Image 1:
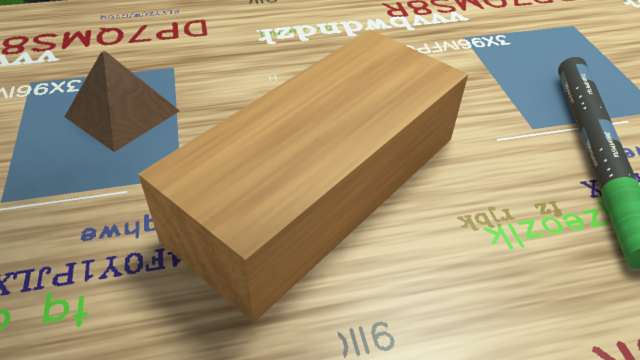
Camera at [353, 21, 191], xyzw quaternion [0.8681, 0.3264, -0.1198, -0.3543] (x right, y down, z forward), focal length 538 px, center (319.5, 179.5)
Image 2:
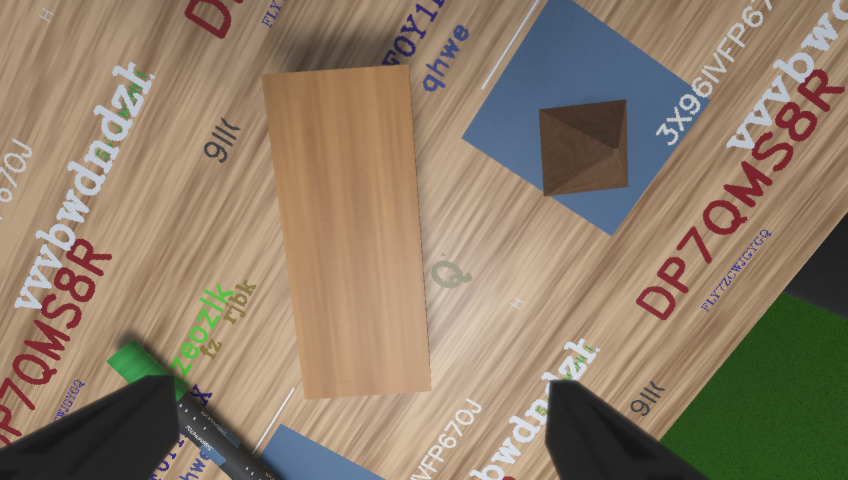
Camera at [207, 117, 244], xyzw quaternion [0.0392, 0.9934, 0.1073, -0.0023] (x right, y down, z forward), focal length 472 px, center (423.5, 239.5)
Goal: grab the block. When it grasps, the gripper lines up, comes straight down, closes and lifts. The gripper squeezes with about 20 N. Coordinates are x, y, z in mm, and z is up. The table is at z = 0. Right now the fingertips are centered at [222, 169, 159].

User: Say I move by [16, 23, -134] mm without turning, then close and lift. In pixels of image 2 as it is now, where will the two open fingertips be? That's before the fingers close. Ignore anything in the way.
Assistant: [290, 299] and [442, 301]

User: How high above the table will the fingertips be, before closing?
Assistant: 24 mm

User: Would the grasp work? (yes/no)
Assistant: yes

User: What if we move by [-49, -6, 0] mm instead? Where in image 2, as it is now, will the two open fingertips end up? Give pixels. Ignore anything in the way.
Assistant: [417, 363] and [789, 367]

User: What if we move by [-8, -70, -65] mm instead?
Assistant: [268, 75] and [512, 81]

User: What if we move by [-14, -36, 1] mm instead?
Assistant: [211, 224] and [620, 231]

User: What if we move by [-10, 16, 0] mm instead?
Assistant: [240, 471] and [597, 474]

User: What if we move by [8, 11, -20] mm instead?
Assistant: [191, 406] and [493, 409]

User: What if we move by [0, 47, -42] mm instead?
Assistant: [273, 468] and [514, 470]
